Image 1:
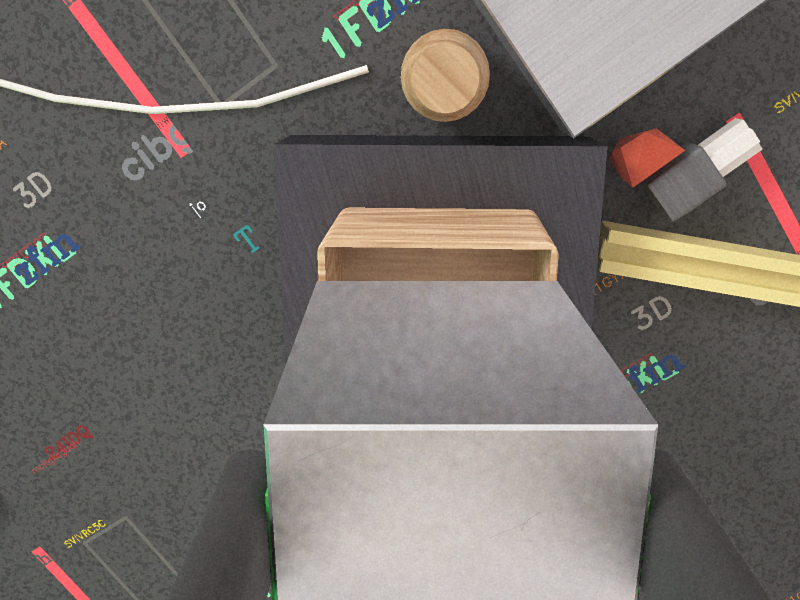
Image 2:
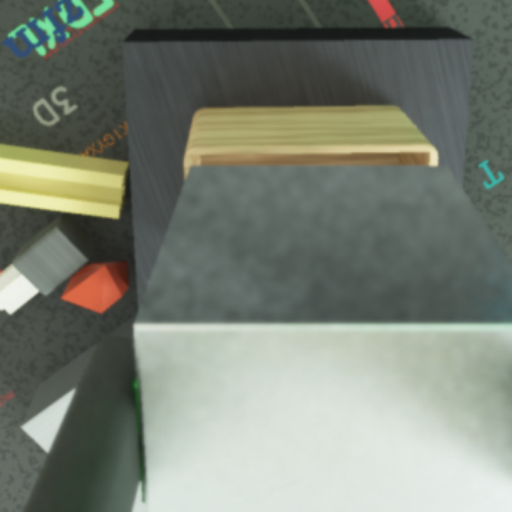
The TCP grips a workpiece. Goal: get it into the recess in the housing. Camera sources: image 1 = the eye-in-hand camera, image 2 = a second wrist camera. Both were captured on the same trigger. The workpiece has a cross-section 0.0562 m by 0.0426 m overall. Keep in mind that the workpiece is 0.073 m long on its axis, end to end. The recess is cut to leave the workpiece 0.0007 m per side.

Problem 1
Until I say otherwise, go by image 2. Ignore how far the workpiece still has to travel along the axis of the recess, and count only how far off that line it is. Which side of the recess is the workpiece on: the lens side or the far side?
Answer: the lens side
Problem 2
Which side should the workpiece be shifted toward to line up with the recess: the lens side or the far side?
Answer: the far side
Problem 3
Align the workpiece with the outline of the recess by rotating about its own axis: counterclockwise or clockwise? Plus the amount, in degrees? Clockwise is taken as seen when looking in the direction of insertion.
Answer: 0°
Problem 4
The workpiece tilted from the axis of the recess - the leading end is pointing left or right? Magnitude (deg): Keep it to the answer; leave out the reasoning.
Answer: Right, 3°
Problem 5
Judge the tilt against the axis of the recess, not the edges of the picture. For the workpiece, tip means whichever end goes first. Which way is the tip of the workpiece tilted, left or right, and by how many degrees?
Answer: Right, 3 degrees
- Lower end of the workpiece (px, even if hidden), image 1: (435, 364)
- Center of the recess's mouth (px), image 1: (435, 329)
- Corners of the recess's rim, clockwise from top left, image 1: (324, 246), (551, 249), (540, 407), (329, 402)
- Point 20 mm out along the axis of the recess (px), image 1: (435, 359)
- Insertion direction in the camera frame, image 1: [0.05, -0.32, 0.95]
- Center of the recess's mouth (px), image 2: (311, 238)
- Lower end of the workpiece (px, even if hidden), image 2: (317, 253)
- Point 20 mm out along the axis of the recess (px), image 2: (318, 271)
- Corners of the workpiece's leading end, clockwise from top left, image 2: (193, 167), (443, 167), (431, 334), (199, 334)
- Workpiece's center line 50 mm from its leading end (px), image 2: (330, 373)
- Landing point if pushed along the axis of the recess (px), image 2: (310, 227)
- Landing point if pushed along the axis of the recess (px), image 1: (436, 339)
